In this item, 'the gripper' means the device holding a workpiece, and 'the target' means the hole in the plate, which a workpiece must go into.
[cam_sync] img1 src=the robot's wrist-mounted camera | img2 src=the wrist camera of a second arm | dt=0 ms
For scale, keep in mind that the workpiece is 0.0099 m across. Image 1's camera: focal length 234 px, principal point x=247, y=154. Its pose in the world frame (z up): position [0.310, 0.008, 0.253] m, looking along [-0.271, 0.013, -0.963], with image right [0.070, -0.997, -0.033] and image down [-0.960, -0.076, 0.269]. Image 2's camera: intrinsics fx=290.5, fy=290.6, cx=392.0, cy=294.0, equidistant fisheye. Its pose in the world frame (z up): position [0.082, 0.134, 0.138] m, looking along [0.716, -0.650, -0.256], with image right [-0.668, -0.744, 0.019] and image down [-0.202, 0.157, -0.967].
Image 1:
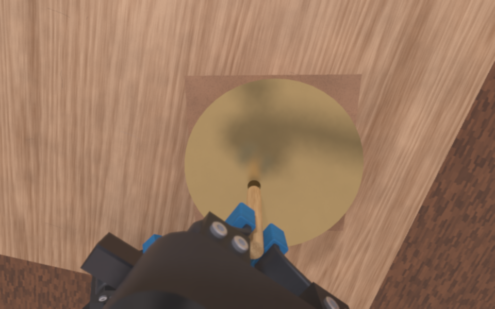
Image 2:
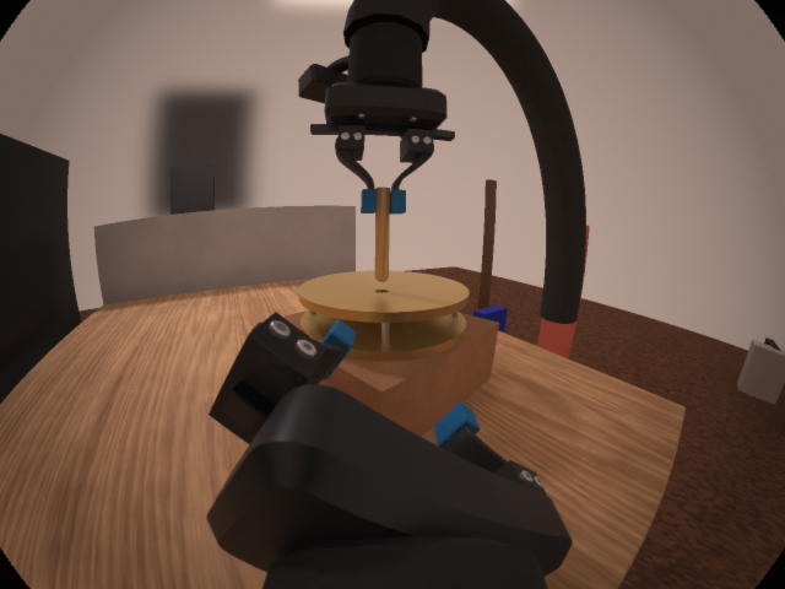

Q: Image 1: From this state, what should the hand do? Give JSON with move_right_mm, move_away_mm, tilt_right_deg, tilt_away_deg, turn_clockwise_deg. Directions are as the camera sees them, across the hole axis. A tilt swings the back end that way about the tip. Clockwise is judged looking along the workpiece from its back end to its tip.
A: {"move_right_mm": 0.0, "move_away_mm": 0.0, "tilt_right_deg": 0, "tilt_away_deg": 0, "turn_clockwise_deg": 0}
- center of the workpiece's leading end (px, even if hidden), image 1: x=254, y=190
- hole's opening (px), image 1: x=254, y=186
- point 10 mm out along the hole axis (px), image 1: x=254, y=191
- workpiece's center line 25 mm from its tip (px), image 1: x=253, y=206
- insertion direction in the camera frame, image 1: [0.03, -0.27, 0.96]
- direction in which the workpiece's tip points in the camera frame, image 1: [0.03, -0.27, 0.96]
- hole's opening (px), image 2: x=381, y=291
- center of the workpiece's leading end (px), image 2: x=381, y=282
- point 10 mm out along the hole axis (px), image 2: x=381, y=277
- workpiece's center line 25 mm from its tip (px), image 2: x=382, y=247
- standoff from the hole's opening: 6.7 mm
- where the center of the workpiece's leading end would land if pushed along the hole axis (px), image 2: x=381, y=291
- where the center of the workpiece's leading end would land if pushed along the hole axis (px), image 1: x=254, y=186
